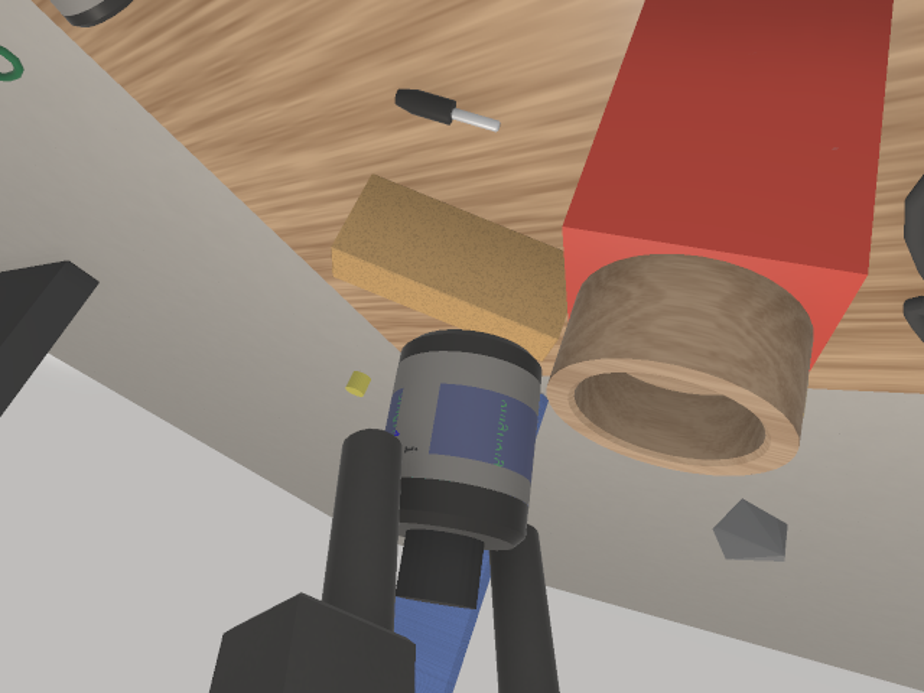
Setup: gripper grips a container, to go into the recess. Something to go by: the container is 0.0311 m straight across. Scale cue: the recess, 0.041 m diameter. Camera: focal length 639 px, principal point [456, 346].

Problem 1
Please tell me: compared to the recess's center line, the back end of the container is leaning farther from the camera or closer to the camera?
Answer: Farther
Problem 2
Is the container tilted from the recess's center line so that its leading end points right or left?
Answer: Left
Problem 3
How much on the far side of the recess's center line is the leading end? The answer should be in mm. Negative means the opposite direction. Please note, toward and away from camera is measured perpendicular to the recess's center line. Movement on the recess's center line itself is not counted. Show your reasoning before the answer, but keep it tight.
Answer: Leading end at [472, 356], recess at [663, 423]
Gap along the axis ≈ 3.0 mm
Pushed straight in, it lands at [476, 345]
Its miss has a component of 17.9 px closer to the camera
Scale that way ≈ 1.94 px/mm
Offset = 17.9 / 1.94 = 9.2 mm
Answer: -9.2
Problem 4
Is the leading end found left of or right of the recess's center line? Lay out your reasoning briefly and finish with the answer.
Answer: Leading end at [472, 356], recess at [663, 423]
Gap along the axis ≈ 3.0 mm
Pushed straight in, it lands at [476, 345]
Its miss has a component of 201.2 px left
Scale that way ≈ 4.59 px/mm
Offset = 201.2 / 4.59 = 43.8 mm
Answer: Left
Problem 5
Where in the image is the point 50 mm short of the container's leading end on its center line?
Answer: [435, 598]
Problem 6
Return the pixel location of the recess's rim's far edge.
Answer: [642, 452]
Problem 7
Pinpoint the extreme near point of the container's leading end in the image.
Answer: [471, 330]
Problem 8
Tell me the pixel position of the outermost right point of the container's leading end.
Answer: [533, 364]
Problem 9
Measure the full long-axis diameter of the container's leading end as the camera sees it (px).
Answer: 123 px
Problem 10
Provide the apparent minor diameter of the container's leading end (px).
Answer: 48 px
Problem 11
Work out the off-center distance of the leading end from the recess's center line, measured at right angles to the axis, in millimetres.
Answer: 44.8 mm
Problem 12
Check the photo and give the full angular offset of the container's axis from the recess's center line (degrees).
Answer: 12 deg
